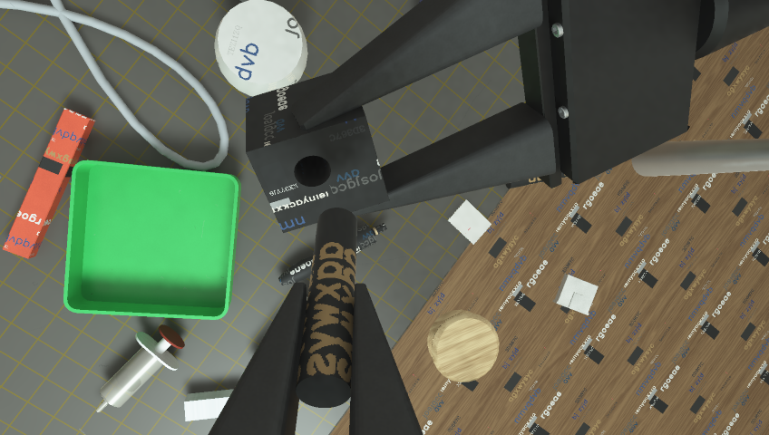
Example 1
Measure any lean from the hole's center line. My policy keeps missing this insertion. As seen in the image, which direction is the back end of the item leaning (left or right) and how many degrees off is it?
Left, 10 degrees
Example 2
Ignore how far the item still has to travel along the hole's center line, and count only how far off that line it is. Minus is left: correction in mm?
-4.9 mm
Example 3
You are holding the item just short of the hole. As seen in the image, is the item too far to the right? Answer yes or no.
Yes
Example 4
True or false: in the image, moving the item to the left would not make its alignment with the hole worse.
True
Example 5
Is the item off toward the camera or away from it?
away
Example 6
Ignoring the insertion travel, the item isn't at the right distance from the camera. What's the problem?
It's too far from the camera.
